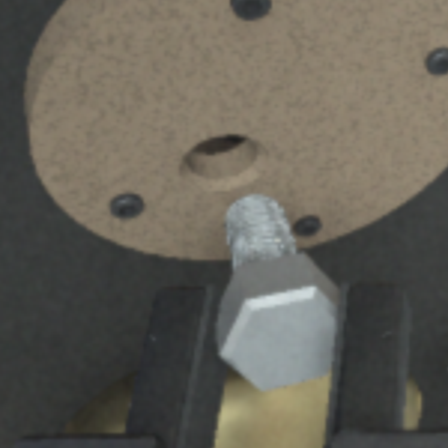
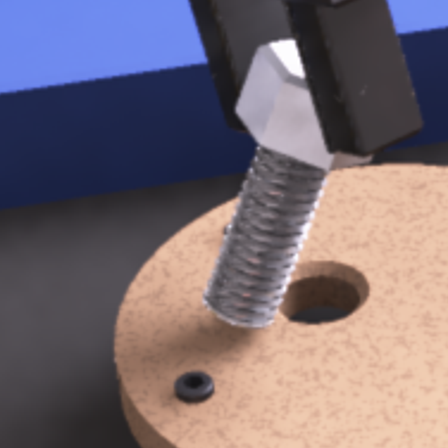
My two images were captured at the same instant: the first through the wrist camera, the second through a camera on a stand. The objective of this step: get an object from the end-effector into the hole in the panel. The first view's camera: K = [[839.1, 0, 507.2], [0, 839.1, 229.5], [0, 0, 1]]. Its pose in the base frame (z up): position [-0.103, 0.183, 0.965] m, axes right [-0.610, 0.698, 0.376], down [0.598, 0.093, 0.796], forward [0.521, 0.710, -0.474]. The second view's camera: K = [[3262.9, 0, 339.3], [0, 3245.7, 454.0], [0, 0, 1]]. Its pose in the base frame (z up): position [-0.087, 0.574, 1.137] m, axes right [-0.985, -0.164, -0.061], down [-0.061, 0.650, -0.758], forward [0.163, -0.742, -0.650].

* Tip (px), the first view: [255, 219]
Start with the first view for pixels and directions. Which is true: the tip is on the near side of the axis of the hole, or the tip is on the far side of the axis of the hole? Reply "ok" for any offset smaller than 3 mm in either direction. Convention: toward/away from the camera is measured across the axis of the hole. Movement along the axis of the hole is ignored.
Far side
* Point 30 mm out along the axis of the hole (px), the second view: [301, 102]
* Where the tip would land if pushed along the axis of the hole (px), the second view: [239, 329]
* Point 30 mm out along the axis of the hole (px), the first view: [271, 326]
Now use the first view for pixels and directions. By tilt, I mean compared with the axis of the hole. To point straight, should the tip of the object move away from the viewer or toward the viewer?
toward
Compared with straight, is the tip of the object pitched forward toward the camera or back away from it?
The tip is pitched back away from the camera.
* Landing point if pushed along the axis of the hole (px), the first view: [250, 204]
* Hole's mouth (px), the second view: [317, 292]
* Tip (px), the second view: [237, 310]
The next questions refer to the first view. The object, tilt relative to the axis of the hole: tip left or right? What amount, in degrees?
Right, 1°
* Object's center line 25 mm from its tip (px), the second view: [300, 141]
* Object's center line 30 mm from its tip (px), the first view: [283, 320]
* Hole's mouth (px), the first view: [225, 164]
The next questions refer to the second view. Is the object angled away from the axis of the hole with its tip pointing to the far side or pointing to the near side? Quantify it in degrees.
Near side, 11°
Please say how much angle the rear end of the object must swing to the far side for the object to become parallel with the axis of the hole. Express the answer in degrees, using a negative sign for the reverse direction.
-11
